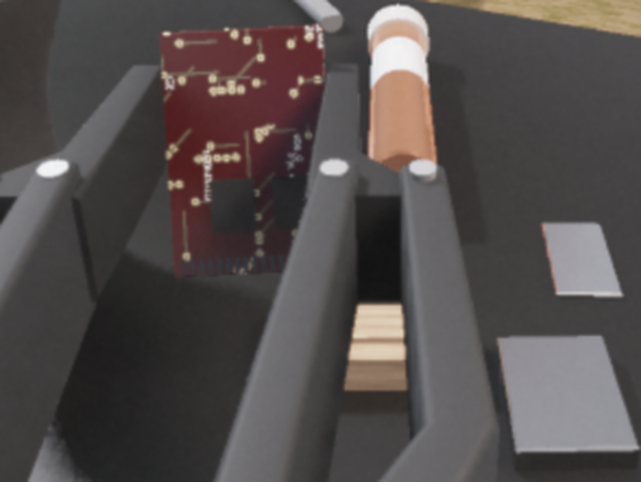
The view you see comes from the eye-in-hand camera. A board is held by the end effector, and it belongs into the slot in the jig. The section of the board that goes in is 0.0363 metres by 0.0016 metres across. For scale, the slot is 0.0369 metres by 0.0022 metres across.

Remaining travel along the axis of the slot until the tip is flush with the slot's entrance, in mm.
36 mm

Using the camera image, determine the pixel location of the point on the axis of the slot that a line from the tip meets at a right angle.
[370, 228]

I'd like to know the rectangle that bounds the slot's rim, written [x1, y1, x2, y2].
[302, 337, 442, 344]

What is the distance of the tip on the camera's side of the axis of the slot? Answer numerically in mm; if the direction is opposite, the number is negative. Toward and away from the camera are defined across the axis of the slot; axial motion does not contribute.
12

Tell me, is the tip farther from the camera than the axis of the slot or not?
No

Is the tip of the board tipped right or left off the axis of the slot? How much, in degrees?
0 deg

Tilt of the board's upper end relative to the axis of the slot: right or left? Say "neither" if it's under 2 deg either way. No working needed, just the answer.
neither

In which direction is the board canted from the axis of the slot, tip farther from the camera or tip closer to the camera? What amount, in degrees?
21 deg closer

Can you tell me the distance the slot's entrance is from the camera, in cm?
22.6 cm

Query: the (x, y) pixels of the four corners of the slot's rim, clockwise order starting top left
[303, 337], [441, 337], [442, 343], [302, 344]

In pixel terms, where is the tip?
[255, 272]

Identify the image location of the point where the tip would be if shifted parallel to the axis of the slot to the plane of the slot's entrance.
[266, 390]

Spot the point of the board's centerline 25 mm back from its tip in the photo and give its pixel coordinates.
[249, 163]

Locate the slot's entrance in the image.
[372, 340]
